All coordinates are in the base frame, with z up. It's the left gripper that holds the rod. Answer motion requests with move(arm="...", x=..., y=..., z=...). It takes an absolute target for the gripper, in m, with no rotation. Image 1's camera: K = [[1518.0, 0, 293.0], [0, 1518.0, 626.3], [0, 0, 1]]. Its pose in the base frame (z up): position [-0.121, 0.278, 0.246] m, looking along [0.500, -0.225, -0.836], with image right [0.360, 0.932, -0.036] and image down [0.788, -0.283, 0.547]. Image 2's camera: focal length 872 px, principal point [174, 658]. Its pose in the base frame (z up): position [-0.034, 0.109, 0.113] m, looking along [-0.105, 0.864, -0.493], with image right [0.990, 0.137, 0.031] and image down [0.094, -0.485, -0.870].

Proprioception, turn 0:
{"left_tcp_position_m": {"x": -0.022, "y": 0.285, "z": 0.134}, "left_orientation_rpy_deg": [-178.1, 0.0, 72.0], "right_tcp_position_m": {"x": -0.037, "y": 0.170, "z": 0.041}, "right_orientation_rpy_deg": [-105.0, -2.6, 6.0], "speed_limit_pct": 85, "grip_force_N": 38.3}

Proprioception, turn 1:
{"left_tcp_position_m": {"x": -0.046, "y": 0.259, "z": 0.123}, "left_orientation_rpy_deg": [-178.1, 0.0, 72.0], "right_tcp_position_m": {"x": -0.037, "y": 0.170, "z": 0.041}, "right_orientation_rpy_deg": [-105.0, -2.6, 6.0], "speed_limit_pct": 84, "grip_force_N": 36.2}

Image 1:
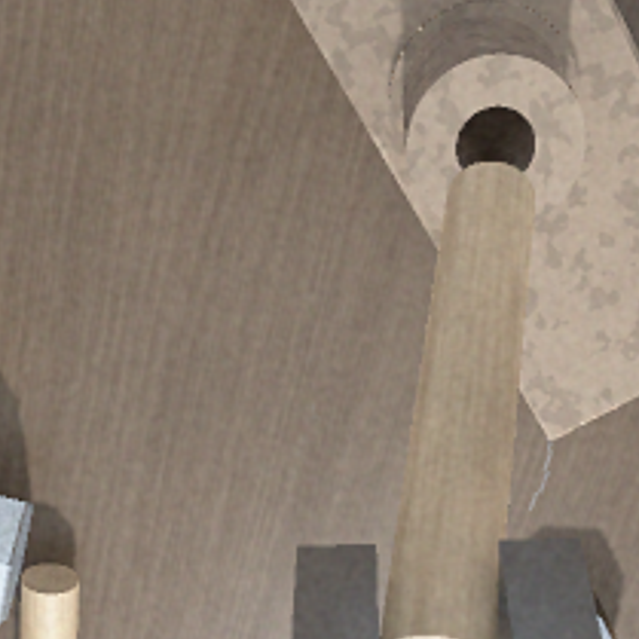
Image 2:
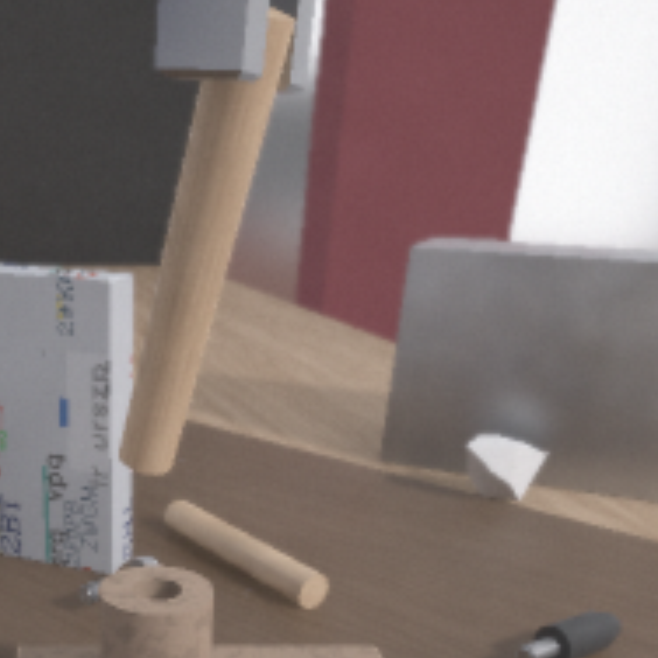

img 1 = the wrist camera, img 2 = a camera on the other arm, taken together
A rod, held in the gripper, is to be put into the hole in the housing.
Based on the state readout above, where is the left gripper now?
{"x": -0.046, "y": 0.259, "z": 0.123}
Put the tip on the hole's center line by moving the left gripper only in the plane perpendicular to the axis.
move(arm="left", x=-0.044, y=0.261, z=0.123)
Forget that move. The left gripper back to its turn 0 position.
move(arm="left", x=-0.022, y=0.285, z=0.134)
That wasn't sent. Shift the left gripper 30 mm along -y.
move(arm="left", x=-0.046, y=0.229, z=0.123)
